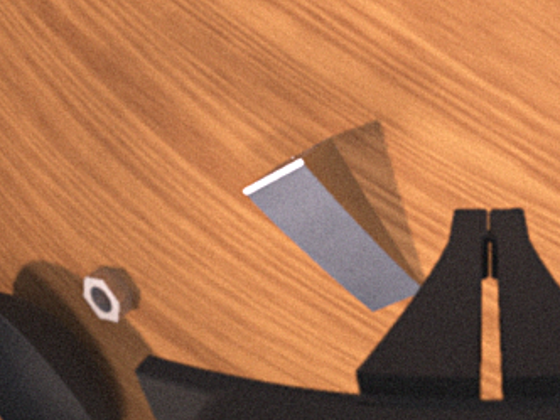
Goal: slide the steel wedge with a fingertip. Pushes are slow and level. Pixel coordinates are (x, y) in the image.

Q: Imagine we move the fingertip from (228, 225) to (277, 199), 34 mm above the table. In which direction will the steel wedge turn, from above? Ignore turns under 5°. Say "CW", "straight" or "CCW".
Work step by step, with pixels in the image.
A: In the image, it goes mostly right.
The center of mass is at (329, 217). Projected to the push's height, it's at (317, 232).
The push's line passes above the center of mass.
Pushing right, above the center of mass, turns it clockwise.
Answer: CW
